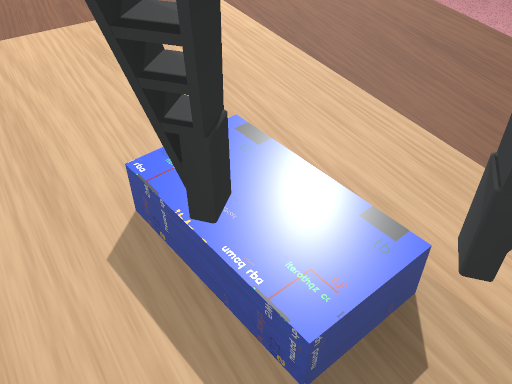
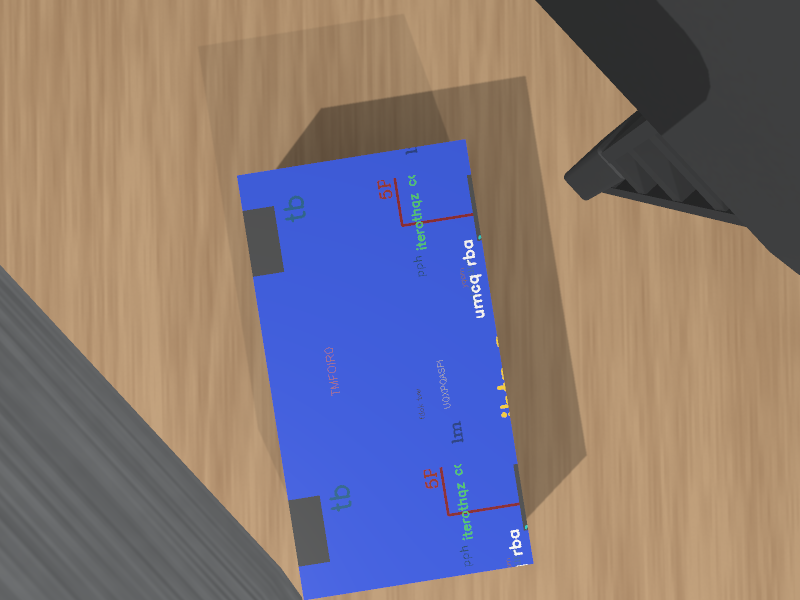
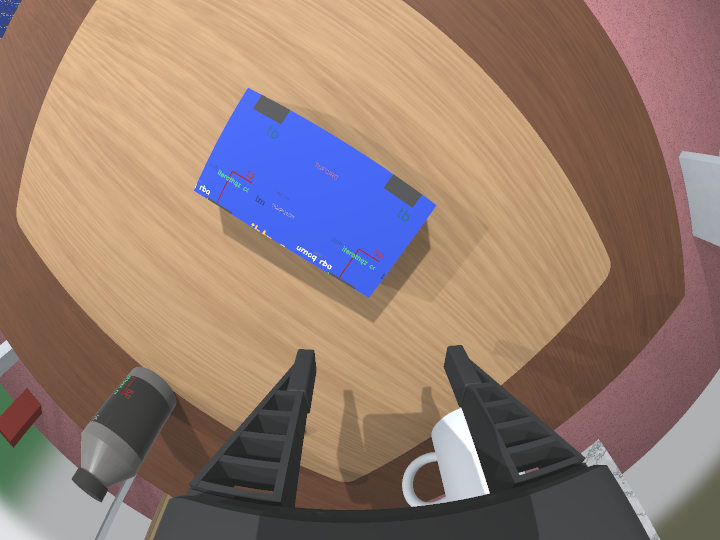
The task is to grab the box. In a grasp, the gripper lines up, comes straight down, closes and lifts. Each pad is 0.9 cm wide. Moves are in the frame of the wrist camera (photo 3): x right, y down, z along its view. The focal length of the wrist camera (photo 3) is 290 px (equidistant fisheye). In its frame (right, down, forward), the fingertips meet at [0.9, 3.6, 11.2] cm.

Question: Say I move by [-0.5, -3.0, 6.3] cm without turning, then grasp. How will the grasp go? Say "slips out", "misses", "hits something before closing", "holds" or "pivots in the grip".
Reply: slips out
